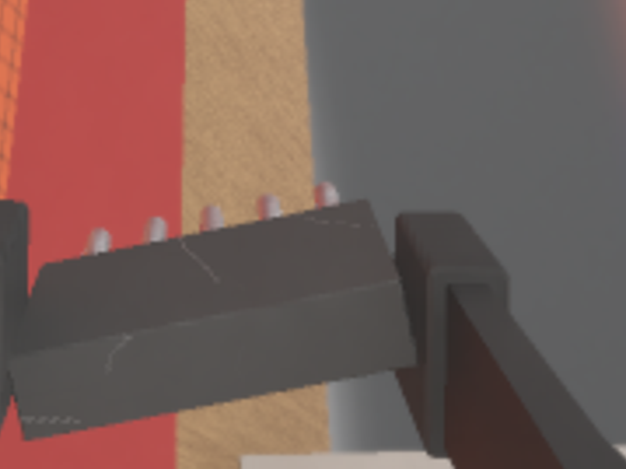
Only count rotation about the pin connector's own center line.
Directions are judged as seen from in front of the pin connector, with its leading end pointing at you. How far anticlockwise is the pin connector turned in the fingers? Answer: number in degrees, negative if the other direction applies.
-14

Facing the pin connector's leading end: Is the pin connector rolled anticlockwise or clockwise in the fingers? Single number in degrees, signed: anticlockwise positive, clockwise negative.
-14

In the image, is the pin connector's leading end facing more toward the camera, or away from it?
away
